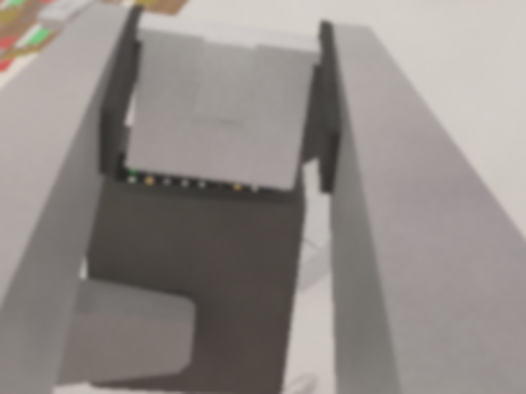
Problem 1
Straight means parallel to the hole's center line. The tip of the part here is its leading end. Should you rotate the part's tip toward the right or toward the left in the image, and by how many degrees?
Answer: Toward the right, 4.1°
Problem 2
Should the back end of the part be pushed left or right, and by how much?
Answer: Left, 4.1°
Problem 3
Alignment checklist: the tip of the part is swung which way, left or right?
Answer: left
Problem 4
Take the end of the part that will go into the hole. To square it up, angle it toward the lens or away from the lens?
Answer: Away from the lens
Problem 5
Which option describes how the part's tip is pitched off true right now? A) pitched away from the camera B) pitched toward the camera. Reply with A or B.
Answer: B
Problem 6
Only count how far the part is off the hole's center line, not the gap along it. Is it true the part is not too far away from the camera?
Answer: Yes
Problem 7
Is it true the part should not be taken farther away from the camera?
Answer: No
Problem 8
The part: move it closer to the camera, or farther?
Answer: Farther
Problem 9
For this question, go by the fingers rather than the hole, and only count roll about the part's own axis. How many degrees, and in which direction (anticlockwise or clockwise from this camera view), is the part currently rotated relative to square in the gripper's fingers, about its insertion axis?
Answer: 2.2°, anticlockwise
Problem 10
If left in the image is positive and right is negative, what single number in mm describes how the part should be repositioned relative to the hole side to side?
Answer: +2.6 mm
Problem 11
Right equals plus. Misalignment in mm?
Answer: 2.6 mm
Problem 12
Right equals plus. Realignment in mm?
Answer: -2.6 mm
